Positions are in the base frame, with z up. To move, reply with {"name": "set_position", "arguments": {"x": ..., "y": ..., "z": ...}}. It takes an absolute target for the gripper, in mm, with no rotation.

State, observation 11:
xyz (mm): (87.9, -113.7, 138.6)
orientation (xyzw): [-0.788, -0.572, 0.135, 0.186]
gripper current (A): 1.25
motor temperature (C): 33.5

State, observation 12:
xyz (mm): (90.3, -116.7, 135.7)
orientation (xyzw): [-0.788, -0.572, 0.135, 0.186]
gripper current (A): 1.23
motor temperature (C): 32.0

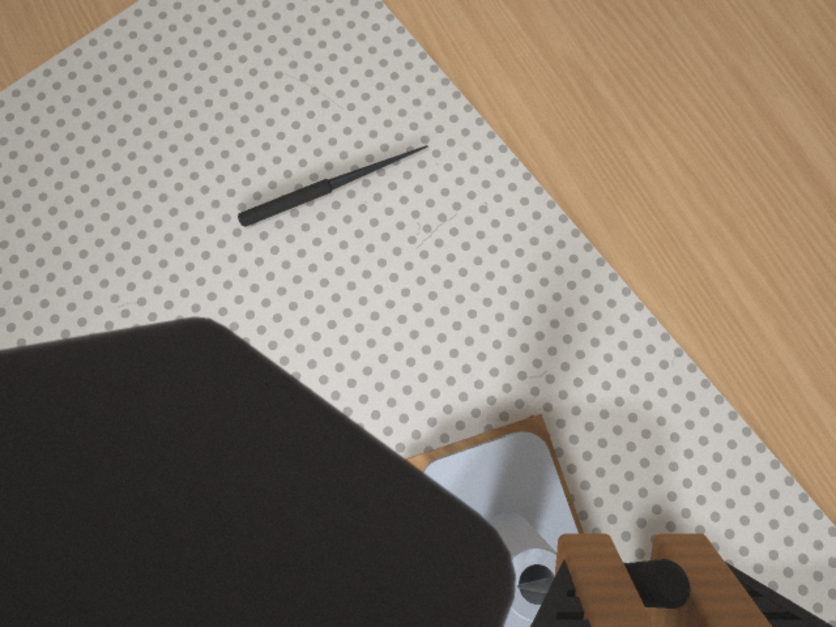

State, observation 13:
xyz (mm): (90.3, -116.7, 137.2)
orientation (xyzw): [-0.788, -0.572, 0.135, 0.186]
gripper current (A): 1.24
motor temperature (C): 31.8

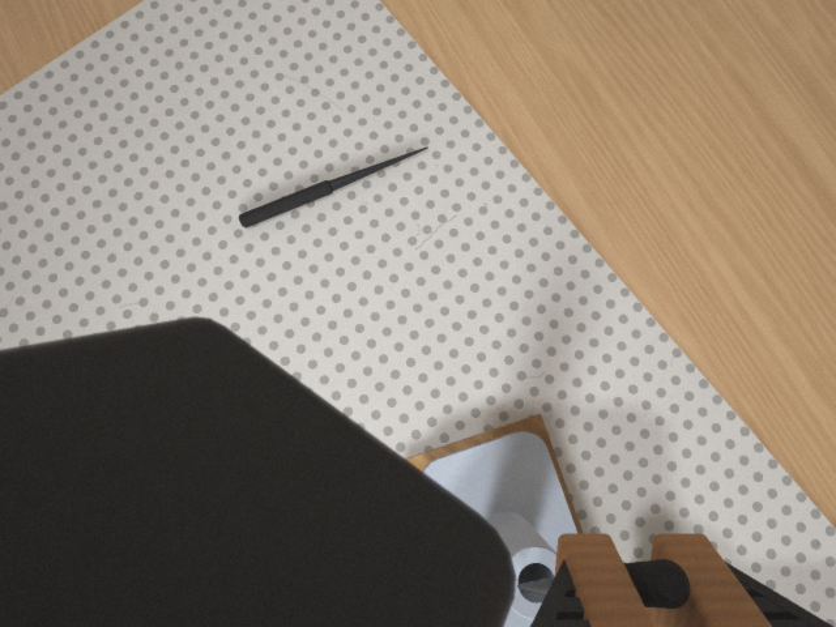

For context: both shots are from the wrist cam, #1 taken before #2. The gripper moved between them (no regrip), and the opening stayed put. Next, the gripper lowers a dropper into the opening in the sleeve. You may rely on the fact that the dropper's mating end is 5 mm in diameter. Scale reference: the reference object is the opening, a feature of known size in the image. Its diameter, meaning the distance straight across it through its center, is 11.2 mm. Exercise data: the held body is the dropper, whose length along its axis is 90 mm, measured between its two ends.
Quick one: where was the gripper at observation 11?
(87.9, -113.7, 138.6)
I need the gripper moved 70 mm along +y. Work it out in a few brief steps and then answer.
Now at (90.3, -116.7, 137.2)
Move by (0.0, 70.0, 0.0)
x: 90.3 + 0.0 = 90.3
y: -116.7 + 70.0 = -46.7
z: 137.2 + 0.0 = 137.2
Answer: {"name": "set_position", "arguments": {"x": 90.3, "y": -46.7, "z": 137.2}}
